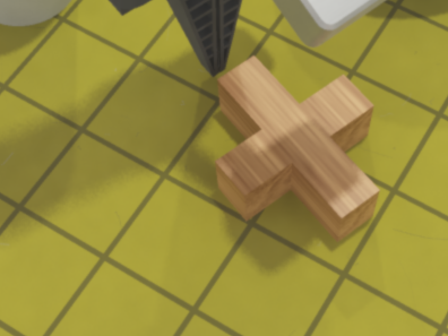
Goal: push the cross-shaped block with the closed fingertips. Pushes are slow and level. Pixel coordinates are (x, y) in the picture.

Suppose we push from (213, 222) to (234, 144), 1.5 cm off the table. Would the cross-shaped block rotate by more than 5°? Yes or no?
Yes
